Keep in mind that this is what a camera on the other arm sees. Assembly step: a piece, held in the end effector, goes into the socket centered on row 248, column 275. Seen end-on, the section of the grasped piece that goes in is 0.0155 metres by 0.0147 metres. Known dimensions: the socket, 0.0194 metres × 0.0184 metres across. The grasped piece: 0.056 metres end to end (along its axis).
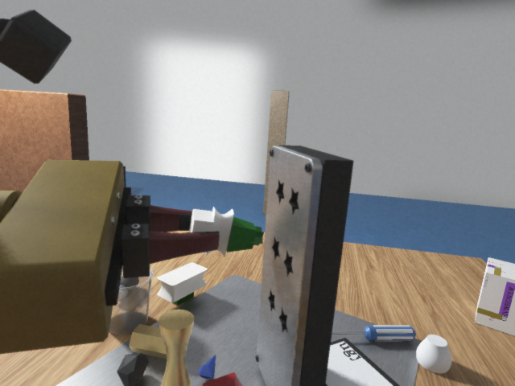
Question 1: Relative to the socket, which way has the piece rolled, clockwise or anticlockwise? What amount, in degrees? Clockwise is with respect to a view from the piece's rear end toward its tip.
Clockwise, 6°
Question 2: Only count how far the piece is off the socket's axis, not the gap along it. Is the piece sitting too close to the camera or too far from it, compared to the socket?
Too far
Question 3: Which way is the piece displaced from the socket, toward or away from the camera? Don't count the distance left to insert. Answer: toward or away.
away
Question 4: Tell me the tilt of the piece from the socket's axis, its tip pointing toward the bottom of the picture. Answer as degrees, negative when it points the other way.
8
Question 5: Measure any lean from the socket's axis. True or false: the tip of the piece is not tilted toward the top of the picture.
True
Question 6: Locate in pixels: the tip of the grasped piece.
(261, 236)
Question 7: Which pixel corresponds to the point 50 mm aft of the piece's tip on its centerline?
(199, 230)
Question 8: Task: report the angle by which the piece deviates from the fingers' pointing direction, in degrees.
8°
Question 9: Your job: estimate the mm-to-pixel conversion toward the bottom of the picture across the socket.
1.3
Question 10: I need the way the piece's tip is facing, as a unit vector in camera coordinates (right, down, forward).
[0.95, 0.13, 0.27]
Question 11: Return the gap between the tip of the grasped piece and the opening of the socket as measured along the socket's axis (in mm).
7.6 mm
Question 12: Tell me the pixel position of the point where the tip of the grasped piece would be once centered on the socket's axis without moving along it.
(266, 248)
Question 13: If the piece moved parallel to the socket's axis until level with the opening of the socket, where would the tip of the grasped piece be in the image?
(270, 236)
